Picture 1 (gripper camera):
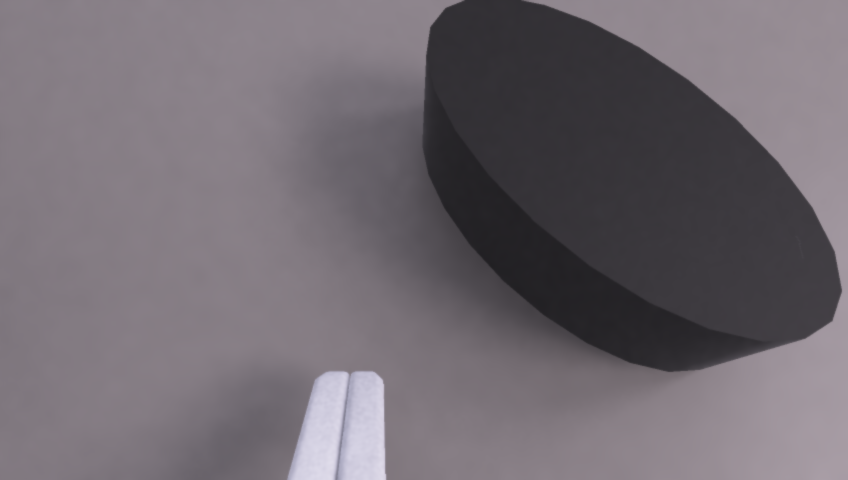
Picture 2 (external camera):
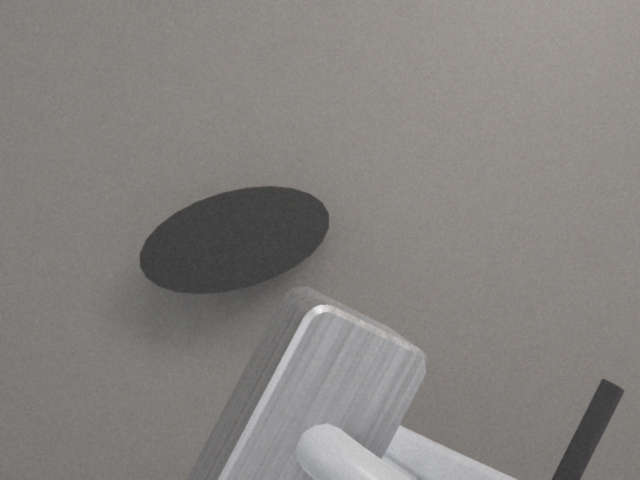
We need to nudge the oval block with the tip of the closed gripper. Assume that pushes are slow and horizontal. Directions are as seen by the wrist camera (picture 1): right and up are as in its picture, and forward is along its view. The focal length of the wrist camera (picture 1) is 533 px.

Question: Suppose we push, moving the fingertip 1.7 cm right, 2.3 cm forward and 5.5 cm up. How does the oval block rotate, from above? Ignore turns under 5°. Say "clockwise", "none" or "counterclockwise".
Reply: clockwise
